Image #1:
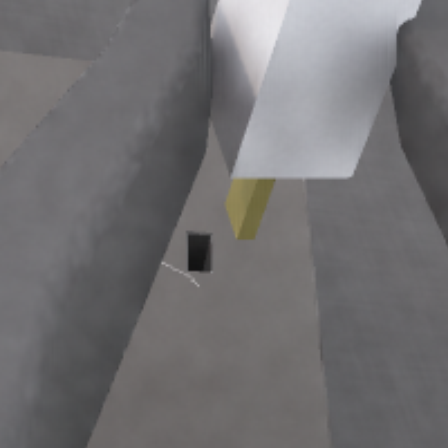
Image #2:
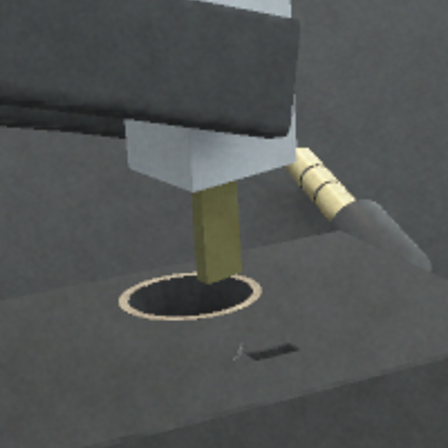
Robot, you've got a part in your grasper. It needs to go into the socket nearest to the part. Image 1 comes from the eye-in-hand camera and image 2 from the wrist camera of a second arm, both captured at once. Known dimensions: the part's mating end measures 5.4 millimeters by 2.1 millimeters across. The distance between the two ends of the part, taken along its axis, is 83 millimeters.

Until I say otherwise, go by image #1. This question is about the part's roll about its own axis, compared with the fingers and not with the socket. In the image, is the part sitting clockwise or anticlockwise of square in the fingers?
anticlockwise

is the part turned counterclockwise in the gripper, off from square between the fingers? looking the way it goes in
yes

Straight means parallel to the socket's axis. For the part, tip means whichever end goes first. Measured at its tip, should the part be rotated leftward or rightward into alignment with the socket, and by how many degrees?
Rightward, 4°

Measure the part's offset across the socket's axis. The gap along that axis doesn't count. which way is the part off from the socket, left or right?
right

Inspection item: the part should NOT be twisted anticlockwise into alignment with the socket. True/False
True

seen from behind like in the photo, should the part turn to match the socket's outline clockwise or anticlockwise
clockwise

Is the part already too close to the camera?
Yes

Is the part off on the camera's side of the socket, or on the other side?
the camera's side
